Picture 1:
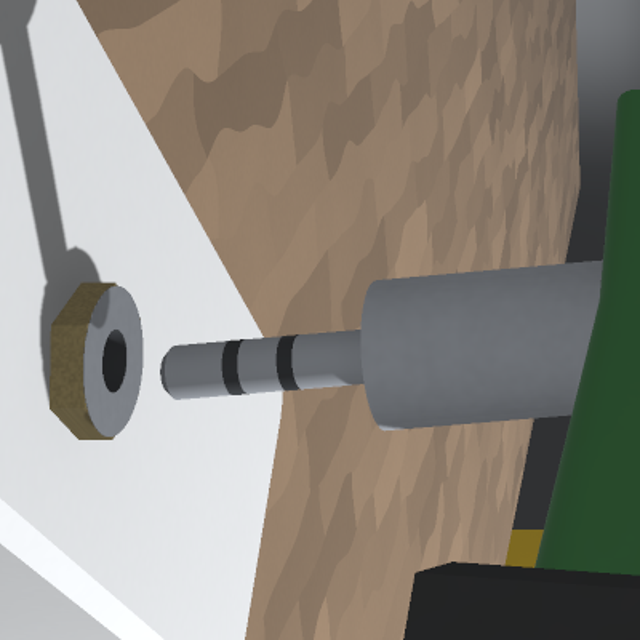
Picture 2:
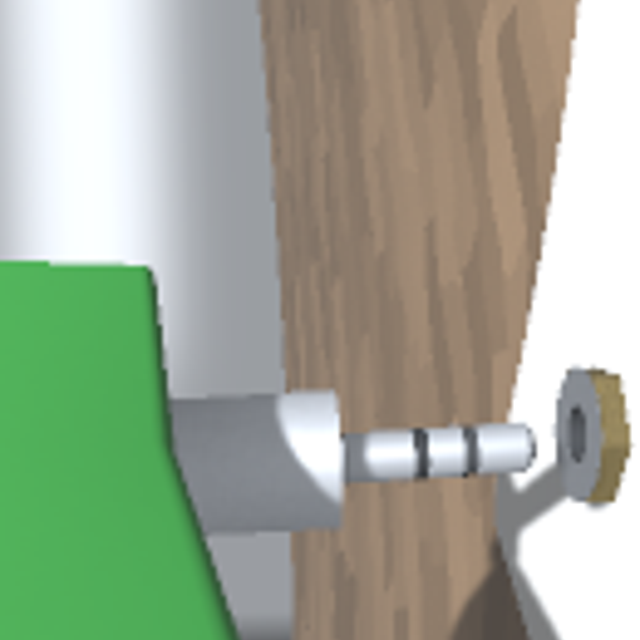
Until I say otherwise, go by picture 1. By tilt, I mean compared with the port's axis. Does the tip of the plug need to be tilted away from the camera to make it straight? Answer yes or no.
no
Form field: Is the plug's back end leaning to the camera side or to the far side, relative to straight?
The back end leans 4° to the camera side.
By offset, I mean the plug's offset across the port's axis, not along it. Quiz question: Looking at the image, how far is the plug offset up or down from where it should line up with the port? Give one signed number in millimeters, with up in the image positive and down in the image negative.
-0.8 mm
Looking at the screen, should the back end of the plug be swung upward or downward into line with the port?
downward
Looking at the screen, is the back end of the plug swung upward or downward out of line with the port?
upward
